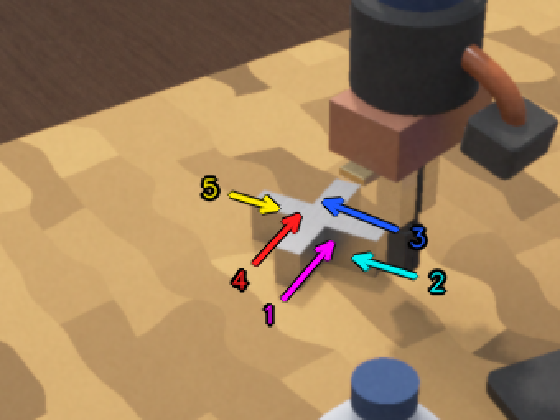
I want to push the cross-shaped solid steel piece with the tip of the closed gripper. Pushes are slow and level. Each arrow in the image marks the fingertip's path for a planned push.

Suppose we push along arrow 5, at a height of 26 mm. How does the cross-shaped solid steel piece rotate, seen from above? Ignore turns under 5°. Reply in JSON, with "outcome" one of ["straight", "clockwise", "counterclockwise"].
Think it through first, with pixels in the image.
The push goes from [231, 194] to [276, 208].
In the image, it goes mostly right.
The center of mass is at [318, 233]. Projected to the push's height, it's at [318, 220].
The push's line passes through the center of mass.
Pushing right, through the center of mass, slides it with almost no turn.
Answer: {"outcome": "straight"}
